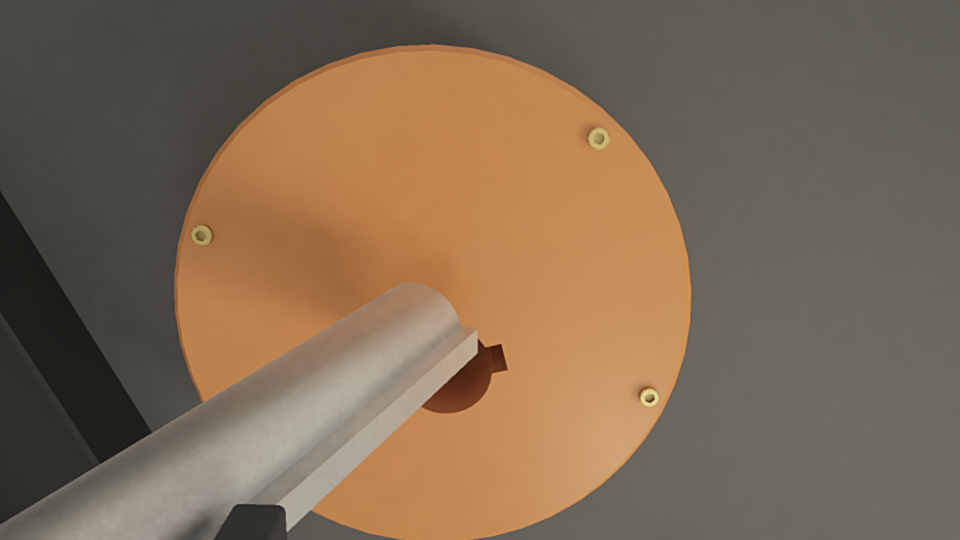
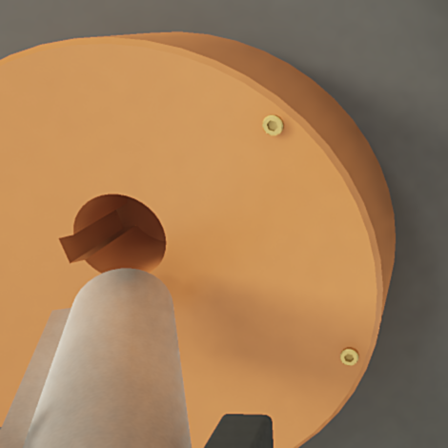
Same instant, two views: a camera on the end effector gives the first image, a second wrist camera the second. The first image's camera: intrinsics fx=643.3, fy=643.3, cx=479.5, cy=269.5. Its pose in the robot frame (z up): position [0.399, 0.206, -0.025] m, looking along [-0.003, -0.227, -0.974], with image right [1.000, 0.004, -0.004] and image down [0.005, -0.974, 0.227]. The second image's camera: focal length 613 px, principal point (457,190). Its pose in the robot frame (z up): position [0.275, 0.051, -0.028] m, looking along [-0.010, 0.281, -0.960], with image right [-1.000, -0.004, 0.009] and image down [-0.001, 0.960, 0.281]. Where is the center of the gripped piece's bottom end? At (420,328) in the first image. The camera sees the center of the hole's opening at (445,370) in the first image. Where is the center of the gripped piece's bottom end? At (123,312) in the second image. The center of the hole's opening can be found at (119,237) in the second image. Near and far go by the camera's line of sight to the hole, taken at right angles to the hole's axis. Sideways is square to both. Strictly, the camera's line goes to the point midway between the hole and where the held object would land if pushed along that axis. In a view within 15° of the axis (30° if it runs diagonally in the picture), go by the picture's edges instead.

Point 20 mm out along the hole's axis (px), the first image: (441,395)
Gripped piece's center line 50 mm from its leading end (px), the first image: (308,411)
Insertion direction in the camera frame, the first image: [0.00, -0.23, 0.97]
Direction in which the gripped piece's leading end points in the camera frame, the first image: [0.44, -0.31, 0.84]
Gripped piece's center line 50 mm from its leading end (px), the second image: (117,374)
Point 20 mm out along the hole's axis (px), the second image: (86,260)
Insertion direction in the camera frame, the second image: [-0.01, -0.28, 0.96]
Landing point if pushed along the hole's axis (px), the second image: (147,290)
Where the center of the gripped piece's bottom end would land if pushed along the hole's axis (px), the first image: (424,313)
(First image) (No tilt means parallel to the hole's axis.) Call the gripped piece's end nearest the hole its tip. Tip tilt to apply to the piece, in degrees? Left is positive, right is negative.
+24°
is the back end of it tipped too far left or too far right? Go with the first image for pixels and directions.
left
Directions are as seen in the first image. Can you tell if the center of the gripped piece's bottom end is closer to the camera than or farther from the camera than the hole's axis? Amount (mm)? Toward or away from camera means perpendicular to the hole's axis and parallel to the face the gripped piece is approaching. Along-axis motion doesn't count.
Closer, 18 mm
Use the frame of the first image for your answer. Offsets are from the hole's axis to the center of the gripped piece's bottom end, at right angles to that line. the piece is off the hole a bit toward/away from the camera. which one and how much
toward, 18 mm
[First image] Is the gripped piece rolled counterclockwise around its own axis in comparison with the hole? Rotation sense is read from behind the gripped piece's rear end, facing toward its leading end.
No
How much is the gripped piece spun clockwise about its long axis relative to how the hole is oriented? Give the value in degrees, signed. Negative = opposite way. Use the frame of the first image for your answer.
15
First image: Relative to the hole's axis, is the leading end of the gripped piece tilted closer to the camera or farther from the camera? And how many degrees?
Closer, 13 deg
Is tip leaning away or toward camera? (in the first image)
toward
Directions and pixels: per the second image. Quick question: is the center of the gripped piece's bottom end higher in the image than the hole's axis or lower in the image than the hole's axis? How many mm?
Lower, 20 mm
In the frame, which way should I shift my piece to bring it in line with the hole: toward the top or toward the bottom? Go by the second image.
top
